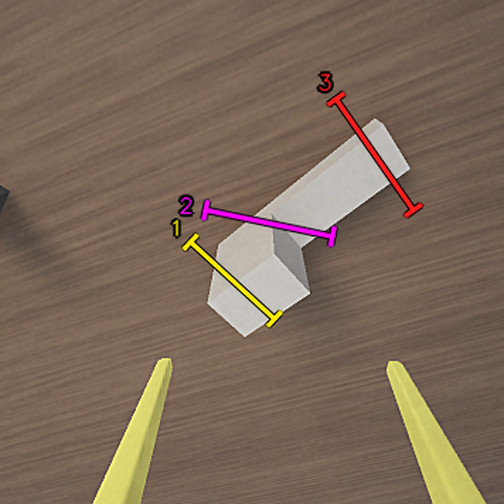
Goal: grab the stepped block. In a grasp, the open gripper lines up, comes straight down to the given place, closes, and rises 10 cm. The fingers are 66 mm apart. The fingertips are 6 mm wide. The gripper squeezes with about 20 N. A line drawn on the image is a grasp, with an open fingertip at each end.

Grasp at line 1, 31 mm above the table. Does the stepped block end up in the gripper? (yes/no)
yes
